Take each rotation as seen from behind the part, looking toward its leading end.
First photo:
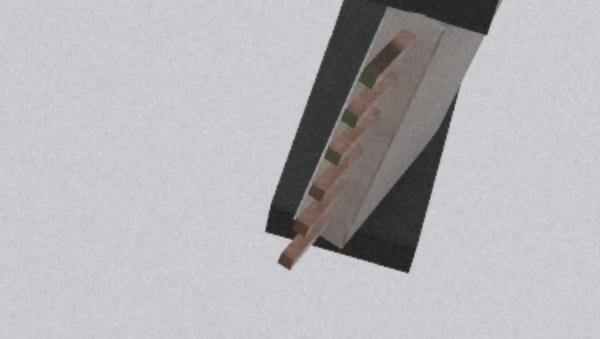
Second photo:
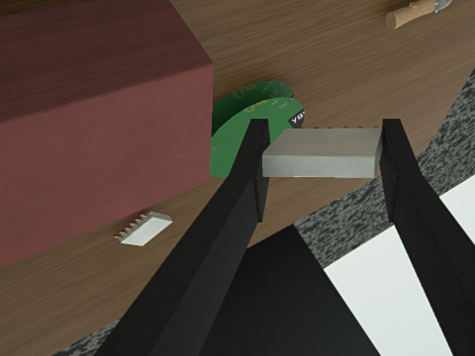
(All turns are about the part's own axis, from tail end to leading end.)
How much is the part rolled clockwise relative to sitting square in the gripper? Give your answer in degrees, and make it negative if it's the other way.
-4
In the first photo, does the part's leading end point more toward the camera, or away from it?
Toward
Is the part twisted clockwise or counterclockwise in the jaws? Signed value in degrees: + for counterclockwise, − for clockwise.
4
